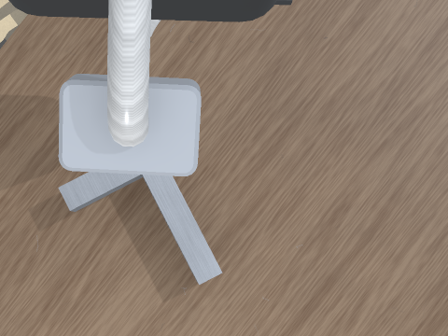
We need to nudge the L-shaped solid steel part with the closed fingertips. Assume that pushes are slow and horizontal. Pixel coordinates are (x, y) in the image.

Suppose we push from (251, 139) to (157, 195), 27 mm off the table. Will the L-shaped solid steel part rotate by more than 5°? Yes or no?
No
